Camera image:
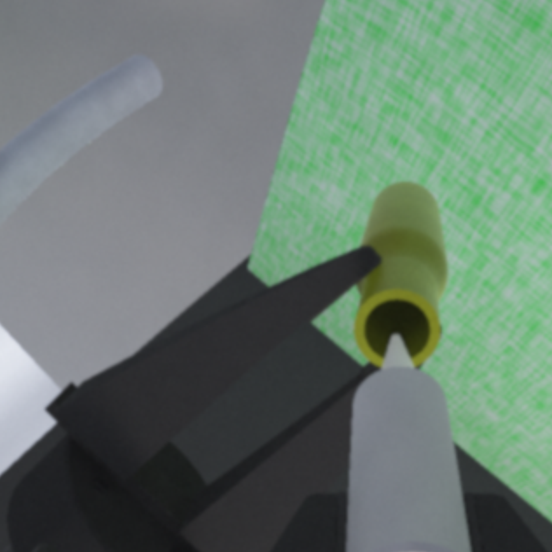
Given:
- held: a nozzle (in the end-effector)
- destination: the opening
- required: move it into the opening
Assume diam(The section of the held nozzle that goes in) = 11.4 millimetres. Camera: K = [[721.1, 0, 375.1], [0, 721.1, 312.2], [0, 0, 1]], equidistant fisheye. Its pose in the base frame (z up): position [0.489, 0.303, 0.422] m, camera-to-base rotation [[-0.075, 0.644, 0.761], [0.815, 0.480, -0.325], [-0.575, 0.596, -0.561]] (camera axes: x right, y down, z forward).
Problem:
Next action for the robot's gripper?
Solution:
Swing the nozzle's rear end 3° left and 4° toward the camera, pivoting on its tip. Move the nozzle 2 mm away from the camera. Then guide it straight in.
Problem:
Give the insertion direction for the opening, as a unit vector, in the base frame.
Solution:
[0.50, -0.42, -0.76]
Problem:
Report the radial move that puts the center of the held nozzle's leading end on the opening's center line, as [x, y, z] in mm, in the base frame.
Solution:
[1.8, 0.7, 0.8]
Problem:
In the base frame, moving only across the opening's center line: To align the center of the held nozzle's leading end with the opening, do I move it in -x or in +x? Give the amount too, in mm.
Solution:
2 mm +x
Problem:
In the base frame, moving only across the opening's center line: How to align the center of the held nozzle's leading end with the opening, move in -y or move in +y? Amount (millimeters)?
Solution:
1 mm +y
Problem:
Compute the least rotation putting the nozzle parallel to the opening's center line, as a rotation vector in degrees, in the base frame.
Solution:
[3, -3, 4]
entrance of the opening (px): (397, 330)
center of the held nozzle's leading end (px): (395, 338)
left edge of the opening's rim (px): (363, 328)
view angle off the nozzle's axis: 26°
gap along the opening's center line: 11 mm
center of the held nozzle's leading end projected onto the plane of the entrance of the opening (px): (397, 322)
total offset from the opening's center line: 2 mm
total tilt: 6°
